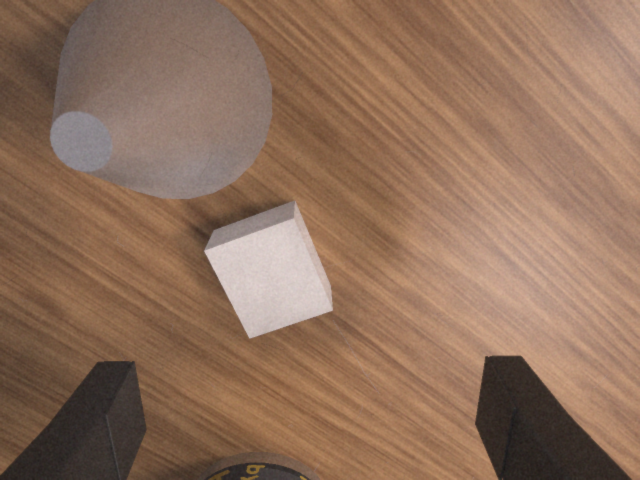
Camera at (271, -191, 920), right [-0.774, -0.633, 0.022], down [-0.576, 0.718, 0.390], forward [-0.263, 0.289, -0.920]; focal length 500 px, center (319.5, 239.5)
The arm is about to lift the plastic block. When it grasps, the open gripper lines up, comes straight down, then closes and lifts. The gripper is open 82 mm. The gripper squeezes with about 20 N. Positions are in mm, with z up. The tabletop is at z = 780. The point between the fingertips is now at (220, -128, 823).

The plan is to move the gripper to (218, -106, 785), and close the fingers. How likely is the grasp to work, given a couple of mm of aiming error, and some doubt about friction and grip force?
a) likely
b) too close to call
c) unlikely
c
